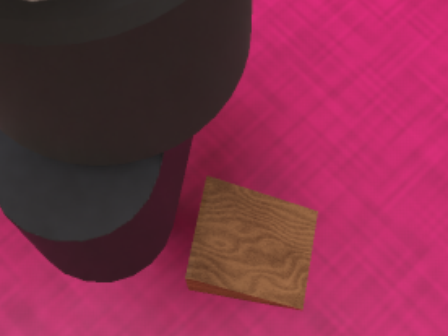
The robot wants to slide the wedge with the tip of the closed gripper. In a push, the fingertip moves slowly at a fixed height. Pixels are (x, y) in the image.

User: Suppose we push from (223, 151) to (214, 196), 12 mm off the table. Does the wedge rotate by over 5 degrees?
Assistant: Yes.

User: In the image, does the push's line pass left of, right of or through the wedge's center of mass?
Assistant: Left of it

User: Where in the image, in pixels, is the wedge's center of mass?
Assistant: (239, 243)

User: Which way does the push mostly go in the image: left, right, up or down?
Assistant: down
